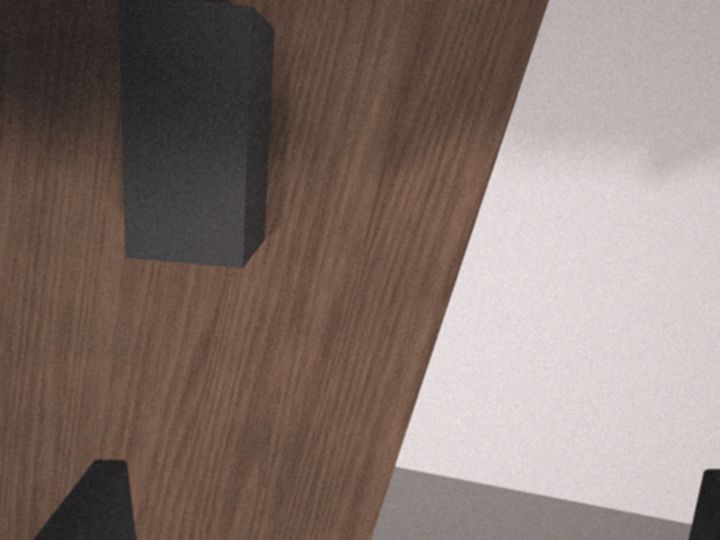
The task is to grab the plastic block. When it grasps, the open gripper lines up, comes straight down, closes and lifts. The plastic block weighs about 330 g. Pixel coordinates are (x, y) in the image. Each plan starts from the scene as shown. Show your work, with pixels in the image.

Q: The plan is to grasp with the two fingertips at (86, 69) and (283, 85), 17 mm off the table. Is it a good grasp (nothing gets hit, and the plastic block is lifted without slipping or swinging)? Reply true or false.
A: Way in: clear.
The fingers overlap it by 42 mm from their tips.
Width at the pads: 56 mm
Once gripped, the pads press on it about 5° from head-on.
Weight: about 330 g
Center of mass: (203, 137), 27 mm horizontally from the middle of where it's gripped
The pads can hold that.
Answer: true

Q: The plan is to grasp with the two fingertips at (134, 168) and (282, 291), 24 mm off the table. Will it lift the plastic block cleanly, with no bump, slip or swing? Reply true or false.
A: Way in: clear.
The fingers overlap it by 35 mm from their tips.
They meet a corner or a slope.
That's too steep for friction to hold.
Answer: false
